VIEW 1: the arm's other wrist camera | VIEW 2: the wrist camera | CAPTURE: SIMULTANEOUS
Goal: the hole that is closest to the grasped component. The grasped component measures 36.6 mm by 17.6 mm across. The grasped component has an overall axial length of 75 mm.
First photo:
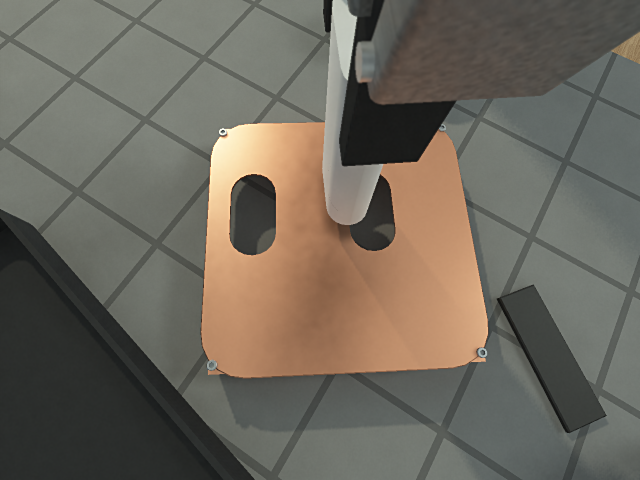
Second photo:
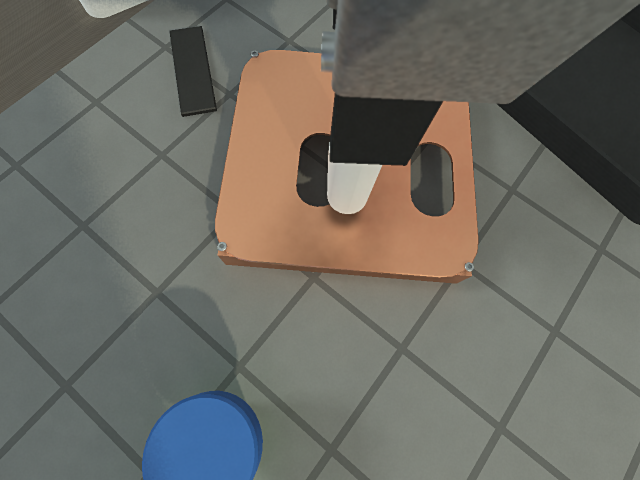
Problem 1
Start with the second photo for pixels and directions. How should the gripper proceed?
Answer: Swing the grasped component's back end 2° farther from the camera, pivoting on its tip. Roll it 3° clockwise, as seen from its back end. Shift the grasped component 13.0 mm left and 6.5 mm farther from the camera. Then guide it straight in.
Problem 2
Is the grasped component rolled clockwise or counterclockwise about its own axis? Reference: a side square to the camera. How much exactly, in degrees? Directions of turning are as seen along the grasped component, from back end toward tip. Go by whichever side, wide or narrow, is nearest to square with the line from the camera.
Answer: counterclockwise, 12°
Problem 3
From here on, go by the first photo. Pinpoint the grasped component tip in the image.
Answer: (344, 186)
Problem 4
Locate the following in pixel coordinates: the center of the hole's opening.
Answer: (370, 209)
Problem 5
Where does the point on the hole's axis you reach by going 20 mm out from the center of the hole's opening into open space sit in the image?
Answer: (378, 190)
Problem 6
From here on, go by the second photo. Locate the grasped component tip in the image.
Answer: (347, 175)
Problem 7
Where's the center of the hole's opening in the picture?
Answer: (319, 168)
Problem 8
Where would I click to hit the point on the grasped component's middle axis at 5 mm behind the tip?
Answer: (348, 170)
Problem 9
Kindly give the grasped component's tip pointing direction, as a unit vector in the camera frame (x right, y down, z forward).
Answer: [-0.03, 0.28, 0.96]
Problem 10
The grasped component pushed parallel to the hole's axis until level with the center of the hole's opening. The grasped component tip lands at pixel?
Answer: (345, 184)
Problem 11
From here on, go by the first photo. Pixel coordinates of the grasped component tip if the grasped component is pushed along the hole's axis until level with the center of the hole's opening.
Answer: (342, 195)
